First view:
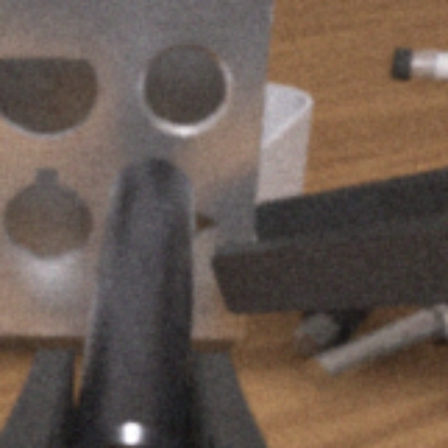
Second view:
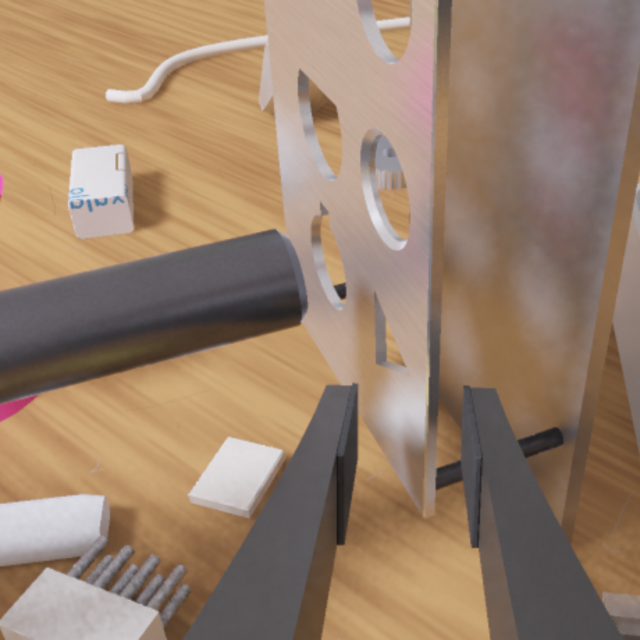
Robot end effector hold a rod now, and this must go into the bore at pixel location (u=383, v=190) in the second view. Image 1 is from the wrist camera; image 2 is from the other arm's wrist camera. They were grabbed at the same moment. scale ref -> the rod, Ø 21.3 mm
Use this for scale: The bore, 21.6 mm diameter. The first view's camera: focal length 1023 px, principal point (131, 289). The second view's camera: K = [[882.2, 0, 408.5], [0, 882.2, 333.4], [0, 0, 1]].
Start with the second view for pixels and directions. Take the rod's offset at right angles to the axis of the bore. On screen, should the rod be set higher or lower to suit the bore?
higher
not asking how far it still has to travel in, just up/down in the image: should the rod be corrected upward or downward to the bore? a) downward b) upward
b
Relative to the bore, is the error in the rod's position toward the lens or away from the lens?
Away from the lens
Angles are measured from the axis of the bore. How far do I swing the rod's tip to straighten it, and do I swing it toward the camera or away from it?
3.0°, away from the camera
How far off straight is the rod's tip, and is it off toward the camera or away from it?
3.0°, toward the camera
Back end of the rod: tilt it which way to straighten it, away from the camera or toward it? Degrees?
Toward the camera, 3.0°
